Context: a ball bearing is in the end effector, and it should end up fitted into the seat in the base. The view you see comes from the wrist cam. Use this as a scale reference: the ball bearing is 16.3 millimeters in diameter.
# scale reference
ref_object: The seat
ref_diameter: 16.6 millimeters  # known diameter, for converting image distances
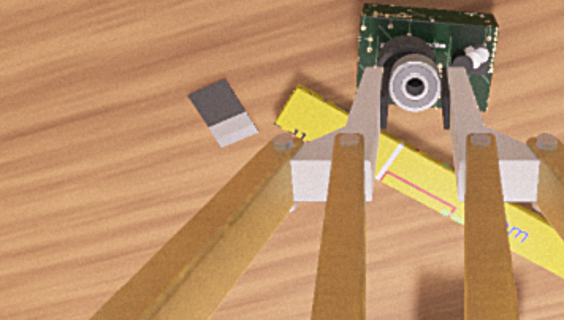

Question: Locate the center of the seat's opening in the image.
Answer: (405, 74)

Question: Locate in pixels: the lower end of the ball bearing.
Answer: (415, 78)

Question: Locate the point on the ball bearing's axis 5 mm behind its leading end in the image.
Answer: (415, 83)

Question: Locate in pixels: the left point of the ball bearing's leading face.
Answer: (389, 77)

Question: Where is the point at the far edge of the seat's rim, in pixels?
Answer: (405, 96)

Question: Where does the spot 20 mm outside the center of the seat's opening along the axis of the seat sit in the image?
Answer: (404, 105)

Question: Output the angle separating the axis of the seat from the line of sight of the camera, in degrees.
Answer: 27

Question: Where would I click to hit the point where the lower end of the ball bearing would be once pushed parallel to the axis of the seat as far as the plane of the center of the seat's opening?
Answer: (415, 72)

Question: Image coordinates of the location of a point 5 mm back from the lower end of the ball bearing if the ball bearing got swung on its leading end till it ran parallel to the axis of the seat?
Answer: (415, 85)

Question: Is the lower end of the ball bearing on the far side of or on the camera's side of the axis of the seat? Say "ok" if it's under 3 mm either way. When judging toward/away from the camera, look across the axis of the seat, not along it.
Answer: ok

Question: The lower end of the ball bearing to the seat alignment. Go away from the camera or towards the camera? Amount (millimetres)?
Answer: 0.5 mm away

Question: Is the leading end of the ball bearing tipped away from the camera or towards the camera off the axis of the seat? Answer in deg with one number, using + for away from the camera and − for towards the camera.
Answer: 7

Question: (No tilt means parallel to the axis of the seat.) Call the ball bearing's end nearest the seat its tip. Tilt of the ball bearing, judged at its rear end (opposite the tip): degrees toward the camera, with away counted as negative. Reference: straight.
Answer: 7°
